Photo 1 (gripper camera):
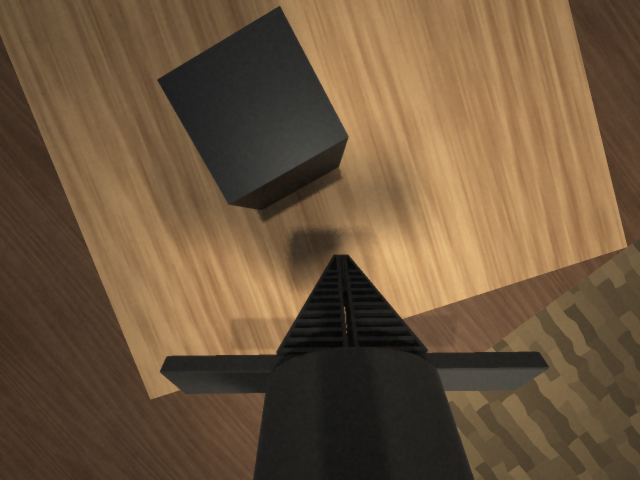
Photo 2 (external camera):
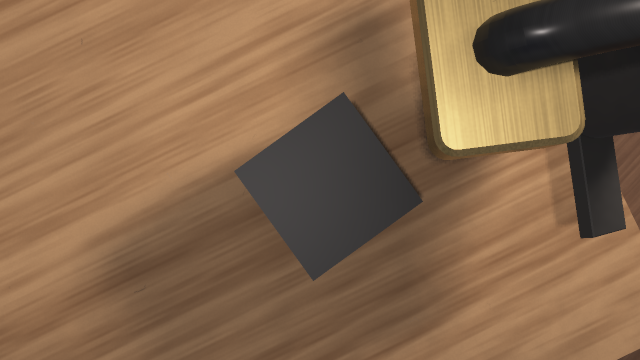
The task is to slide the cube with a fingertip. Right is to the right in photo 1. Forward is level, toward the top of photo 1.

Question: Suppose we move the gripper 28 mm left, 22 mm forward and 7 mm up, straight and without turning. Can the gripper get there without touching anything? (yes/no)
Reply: yes
